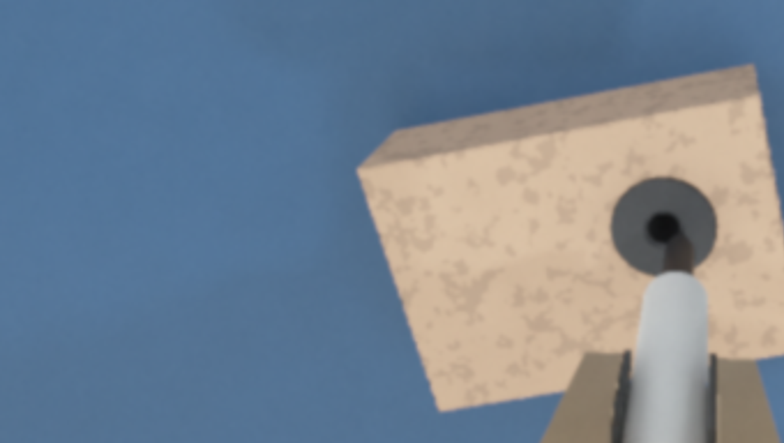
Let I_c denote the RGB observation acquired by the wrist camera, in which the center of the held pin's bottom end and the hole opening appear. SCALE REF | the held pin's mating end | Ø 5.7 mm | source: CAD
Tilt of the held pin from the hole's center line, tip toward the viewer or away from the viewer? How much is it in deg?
0°
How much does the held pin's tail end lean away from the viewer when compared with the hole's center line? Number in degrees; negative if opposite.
0
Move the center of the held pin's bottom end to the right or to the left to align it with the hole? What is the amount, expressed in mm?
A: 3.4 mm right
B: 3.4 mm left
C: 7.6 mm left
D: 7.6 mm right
B
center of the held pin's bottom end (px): x=681, y=233
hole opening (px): x=663, y=230
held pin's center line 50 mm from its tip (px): x=670, y=370
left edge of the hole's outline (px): x=646, y=228
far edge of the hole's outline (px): x=662, y=245
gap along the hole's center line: 1.2 mm
